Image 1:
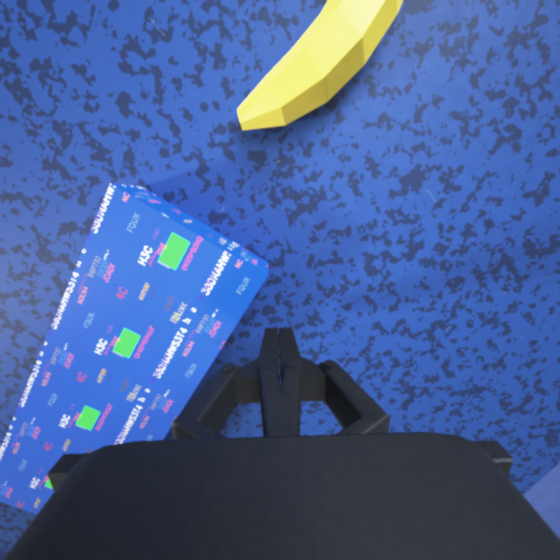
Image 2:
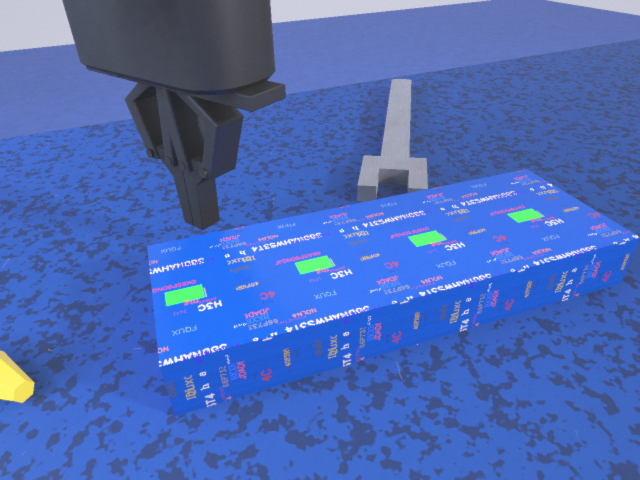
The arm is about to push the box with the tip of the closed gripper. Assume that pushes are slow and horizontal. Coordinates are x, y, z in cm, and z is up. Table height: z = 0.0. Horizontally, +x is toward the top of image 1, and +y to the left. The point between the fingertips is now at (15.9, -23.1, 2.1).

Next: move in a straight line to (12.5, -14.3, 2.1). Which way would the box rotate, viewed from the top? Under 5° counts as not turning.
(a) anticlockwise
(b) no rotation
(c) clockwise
a

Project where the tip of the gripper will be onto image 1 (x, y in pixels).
(127, 390)

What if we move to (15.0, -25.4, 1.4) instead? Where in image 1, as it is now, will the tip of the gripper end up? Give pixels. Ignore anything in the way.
(318, 345)

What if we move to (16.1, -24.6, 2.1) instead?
(306, 333)
